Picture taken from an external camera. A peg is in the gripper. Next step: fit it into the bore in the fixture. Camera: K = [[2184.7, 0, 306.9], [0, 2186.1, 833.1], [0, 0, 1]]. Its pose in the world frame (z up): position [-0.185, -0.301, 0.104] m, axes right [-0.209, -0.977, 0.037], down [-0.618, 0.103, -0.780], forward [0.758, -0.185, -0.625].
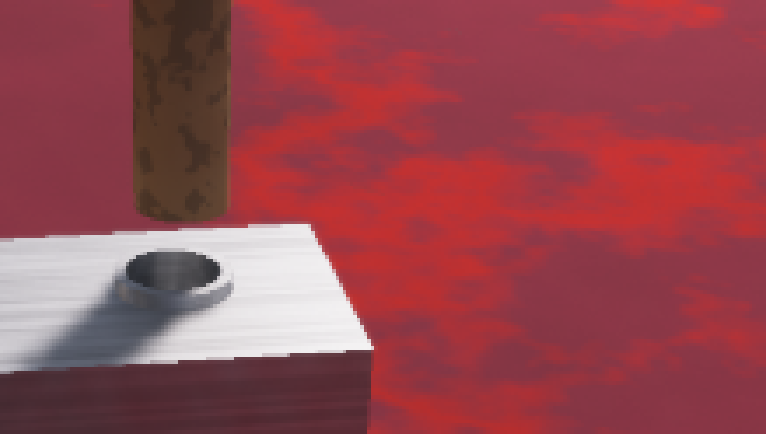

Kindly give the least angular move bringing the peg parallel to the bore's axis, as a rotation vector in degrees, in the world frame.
[0, -2, 0]

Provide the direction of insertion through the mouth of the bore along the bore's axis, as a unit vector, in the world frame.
[0.00, 0.00, -1.00]

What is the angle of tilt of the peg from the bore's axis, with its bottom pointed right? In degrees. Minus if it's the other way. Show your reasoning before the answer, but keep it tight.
Bottom at [181, 205]
20 mm back along its center line: [181, 16]
If it were straight, that would be at [181, 18]
The difference has a component of 0.2 px right
At about 9.7 px/mm, that's 0.2 / 9.7 = 0.0 mm
Its rear end leans asin(0.0 / 20) = 0° that way
=> 0

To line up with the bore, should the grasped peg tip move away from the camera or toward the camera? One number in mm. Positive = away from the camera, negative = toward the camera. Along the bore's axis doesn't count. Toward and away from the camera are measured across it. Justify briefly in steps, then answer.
Bottom at [181, 205], bore at [173, 270]
Gap along the axis ≈ 6.3 mm
Pushed straight in, it lands at [181, 259]
Its miss has a component of 10.9 px away from the camera
Scale that way ≈ 3.85 px/mm
Offset = 10.9 / 3.85 = 2.8 mm
=> -2.8

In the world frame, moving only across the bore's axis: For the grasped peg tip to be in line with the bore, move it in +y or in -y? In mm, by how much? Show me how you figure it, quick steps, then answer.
Move right ≈ -0.9 mm, along [-0.16, -0.99, 0.00]
Move away from the camera ≈ -2.8 mm, along [0.99, -0.16, 0.00]
y: -0.9 × -0.99 + -2.8 × -0.16 = 1.3 mm
=> +y, 1.3 mm

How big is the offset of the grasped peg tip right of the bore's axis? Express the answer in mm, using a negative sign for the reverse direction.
0.9

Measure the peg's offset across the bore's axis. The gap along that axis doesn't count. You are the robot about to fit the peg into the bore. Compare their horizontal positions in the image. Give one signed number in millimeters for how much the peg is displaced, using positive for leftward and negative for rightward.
-0.9 mm
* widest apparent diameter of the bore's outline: 97 px
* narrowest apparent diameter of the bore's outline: 41 px
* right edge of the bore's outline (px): [221, 270]
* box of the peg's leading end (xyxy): [134, 188, 228, 222]
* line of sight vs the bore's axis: 66 deg
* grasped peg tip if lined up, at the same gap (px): [173, 215]
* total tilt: 2 deg
